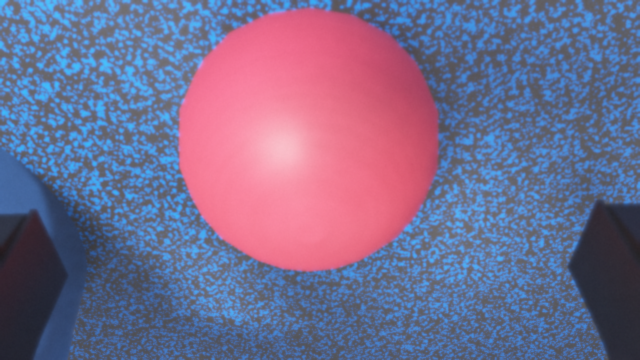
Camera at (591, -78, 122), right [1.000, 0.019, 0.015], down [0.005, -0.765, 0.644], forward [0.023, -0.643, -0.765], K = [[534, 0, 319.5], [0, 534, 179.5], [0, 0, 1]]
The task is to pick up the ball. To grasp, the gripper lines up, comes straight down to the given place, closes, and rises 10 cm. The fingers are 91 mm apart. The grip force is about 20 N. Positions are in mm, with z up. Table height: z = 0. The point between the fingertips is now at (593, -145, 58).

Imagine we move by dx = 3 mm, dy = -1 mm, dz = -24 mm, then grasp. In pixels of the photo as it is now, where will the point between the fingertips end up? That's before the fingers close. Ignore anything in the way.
(332, 160)

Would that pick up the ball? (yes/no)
yes

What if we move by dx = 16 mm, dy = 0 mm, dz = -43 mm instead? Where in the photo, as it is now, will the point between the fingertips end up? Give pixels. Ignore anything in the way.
(385, 105)

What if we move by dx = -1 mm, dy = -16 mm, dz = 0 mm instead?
(312, 296)

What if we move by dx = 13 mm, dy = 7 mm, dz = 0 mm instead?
(397, 211)

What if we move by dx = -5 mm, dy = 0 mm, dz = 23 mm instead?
(286, 358)

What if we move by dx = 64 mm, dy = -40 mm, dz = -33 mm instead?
(549, 254)

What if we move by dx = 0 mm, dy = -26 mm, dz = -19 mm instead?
(315, 256)
